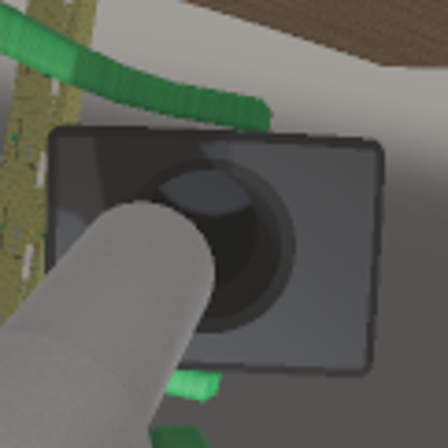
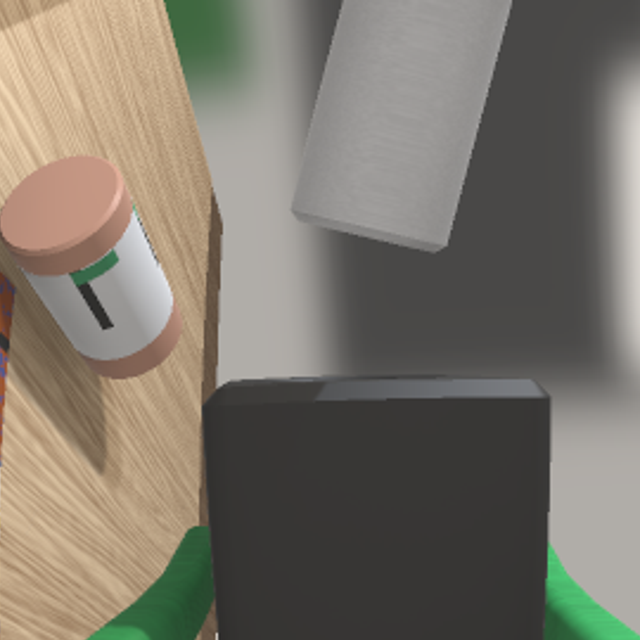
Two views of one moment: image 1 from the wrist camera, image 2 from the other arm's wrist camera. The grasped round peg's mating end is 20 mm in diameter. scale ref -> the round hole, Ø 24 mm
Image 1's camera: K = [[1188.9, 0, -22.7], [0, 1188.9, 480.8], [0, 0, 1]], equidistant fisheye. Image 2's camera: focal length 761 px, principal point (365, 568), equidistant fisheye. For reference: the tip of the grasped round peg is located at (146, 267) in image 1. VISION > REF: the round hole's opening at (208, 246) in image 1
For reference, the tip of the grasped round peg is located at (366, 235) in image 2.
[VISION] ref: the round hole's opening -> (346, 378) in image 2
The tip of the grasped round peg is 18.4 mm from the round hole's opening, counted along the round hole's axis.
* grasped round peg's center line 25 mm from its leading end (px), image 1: (104, 330)
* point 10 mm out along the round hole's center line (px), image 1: (213, 252)
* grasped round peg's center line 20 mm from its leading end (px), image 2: (404, 86)
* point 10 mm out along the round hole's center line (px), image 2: (344, 306)
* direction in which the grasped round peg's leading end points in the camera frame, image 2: [-0.23, 0.87, 0.43]
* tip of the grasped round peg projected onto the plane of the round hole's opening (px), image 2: (370, 378)
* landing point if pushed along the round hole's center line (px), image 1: (144, 254)
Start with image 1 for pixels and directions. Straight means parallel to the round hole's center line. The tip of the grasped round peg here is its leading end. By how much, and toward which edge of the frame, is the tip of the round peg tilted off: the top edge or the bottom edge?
13° toward the top edge
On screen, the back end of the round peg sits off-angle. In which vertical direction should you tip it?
Up
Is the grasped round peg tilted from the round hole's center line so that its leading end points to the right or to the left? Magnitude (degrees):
13° right
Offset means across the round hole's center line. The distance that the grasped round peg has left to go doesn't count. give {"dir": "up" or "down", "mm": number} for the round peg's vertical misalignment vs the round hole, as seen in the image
{"dir": "down", "mm": 1.7}
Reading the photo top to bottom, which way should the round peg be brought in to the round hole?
Toward the top
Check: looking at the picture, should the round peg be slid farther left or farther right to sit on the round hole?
Farther right
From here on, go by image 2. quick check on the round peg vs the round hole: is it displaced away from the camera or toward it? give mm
toward the camera, 9.8 mm
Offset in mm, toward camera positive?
9.8 mm
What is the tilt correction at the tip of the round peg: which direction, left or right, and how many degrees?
Right, 15°
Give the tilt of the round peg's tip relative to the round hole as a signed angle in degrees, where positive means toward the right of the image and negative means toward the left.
-15°
